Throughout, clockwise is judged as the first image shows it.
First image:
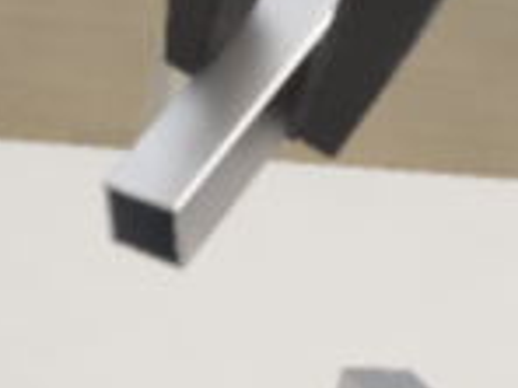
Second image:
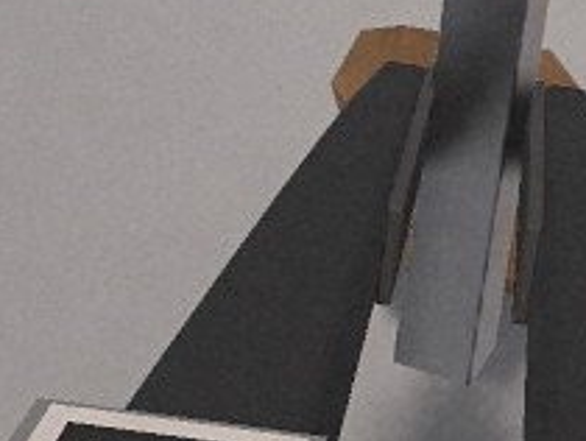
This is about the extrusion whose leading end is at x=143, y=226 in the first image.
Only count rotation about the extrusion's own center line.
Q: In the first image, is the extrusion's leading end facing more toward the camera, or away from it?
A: toward
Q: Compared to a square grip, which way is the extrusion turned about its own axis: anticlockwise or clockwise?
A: anticlockwise
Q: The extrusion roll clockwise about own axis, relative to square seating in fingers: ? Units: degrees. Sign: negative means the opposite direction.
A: -16
